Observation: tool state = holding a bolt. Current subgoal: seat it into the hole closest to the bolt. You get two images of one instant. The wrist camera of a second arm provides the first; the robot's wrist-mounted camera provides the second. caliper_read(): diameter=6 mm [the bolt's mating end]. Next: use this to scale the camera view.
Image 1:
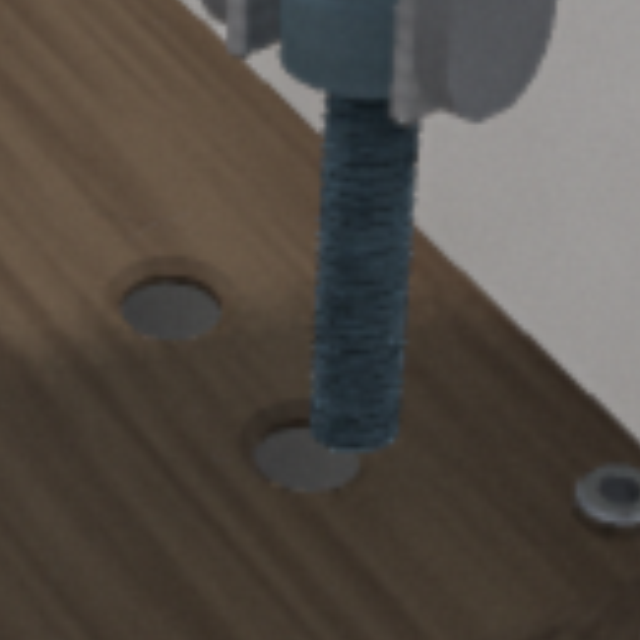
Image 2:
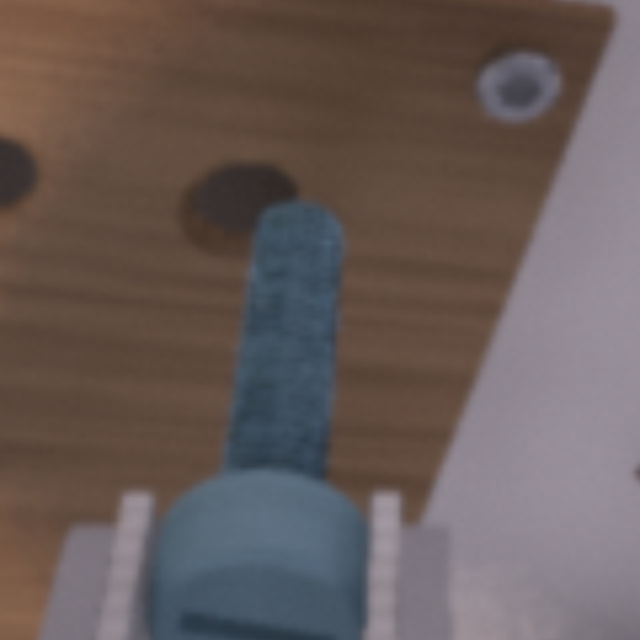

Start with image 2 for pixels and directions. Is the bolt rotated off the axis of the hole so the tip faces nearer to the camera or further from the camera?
Further
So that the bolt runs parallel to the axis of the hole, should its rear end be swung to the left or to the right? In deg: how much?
Right, 8 degrees
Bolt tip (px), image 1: (354, 431)
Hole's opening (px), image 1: (308, 445)
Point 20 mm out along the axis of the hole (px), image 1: (337, 192)
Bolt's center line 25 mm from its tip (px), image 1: (375, 65)
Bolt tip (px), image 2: (299, 233)
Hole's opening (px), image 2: (248, 210)
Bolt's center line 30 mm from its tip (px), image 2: (258, 617)
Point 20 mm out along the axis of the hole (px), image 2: (263, 447)
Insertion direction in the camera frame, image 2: [-0.14, -0.55, 0.83]
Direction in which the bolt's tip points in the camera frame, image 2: [0.00, -0.49, 0.87]
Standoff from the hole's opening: 3.1 mm
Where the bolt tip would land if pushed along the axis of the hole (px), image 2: (296, 202)
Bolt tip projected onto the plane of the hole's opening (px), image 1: (349, 467)
